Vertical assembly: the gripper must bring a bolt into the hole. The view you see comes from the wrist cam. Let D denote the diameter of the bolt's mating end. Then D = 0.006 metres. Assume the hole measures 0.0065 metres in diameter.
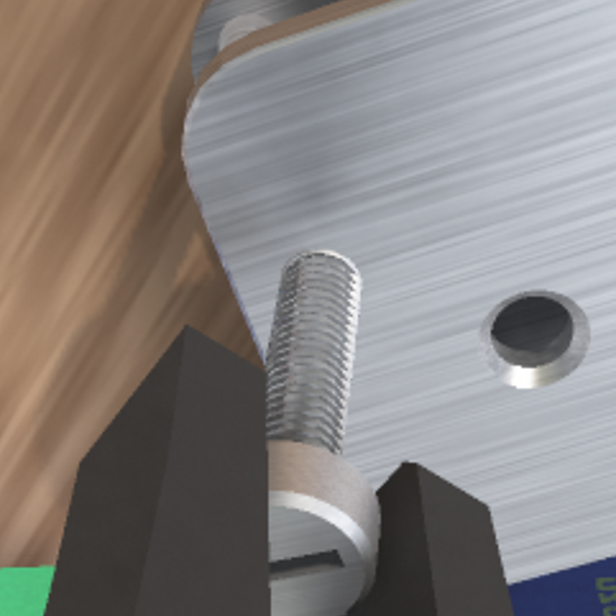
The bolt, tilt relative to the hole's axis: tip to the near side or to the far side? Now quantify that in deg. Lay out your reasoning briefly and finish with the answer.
Tip at [321, 281]
20 mm back along its center line: [294, 463]
If it were straight, that would be at [328, 436]
The difference has a component of 23.8 px to the far side
At about 13.38 px/mm, that's 23.8 / 13.38 = 1.8 mm
Its tail end leans asin(1.8 / 20) = 5° that way, so its tip points to the near side
Final answer: Near side, 5°
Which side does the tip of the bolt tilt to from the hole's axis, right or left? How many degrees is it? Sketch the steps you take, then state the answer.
Tip at [321, 281]
20 mm back along its center line: [294, 463]
If it were straight, that would be at [328, 436]
The difference has a component of 40.1 px left
At about 16.01 px/mm, that's 40.1 / 16.01 = 2.5 mm
Its tail end leans asin(2.5 / 20) = 7° that way, so its tip points right
Final answer: Right, 7°
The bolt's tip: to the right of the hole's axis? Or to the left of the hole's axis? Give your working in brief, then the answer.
Tip at [321, 281], hole at [534, 339]
Gap along the axis ≈ 6.7 mm
Pushed straight in, it lands at [319, 238]
Its miss has a component of 196.7 px left
Scale that way ≈ 13.21 px/mm
Offset = 196.7 / 13.21 = 14.9 mm
Final answer: Left
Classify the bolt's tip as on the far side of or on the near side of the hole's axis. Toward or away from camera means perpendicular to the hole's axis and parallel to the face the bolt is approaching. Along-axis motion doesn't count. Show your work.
Tip at [321, 281], hole at [534, 339]
Gap along the axis ≈ 6.7 mm
Pushed straight in, it lands at [319, 238]
Its miss has a component of 135.0 px to the near side
Scale that way ≈ 11.55 px/mm
Offset = 135.0 / 11.55 = 11.7 mm
Final answer: Near side
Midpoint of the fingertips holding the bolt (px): [285, 470]
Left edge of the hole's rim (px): [492, 346]
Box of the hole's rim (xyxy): [492, 303, 575, 375]
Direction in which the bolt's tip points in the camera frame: [0.11, -0.67, 0.74]
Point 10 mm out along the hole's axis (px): [551, 409]
